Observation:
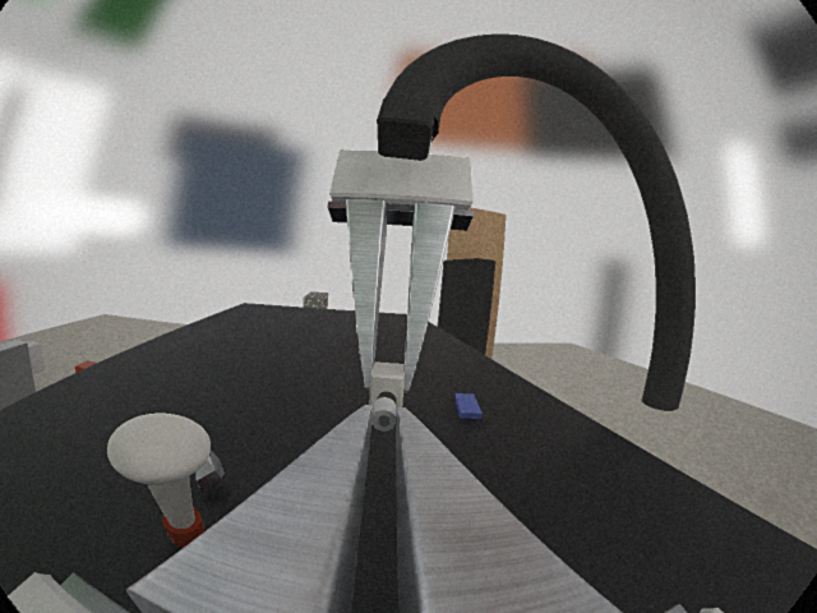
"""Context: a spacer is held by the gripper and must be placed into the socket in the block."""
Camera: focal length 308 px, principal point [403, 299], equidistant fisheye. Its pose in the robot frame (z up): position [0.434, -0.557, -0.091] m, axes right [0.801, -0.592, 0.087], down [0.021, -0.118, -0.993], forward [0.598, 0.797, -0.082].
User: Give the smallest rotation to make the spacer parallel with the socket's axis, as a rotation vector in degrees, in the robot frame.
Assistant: [-2, 1, -2]
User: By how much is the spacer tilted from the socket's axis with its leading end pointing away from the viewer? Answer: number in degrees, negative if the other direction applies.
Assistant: -2
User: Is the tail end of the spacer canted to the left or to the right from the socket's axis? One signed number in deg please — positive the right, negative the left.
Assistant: 2
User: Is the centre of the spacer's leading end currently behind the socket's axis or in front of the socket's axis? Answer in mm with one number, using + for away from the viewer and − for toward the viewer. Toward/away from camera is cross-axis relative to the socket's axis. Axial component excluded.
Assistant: -4.2
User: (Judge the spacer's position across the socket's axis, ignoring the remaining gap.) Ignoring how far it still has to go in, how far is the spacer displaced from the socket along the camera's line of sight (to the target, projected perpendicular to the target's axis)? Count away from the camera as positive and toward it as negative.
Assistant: -4.2 mm
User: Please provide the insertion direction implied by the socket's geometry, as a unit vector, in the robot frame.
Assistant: [0.59, 0.80, -0.08]
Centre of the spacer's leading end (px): [384, 407]
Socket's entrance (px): [386, 401]
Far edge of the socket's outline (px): [385, 410]
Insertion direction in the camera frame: [-0.01, 0.00, 1.00]
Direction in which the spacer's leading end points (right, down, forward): [-0.04, -0.04, 1.00]
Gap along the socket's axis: 22.9 mm
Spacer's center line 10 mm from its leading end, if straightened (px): [383, 415]
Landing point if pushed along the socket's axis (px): [386, 394]
